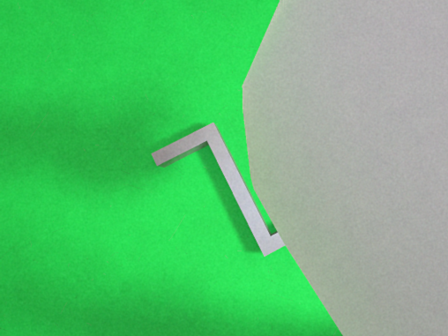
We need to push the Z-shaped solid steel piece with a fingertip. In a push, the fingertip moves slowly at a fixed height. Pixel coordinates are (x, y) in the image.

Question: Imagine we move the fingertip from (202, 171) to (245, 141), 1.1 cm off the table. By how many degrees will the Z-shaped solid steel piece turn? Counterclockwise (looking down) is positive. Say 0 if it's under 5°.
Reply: -23
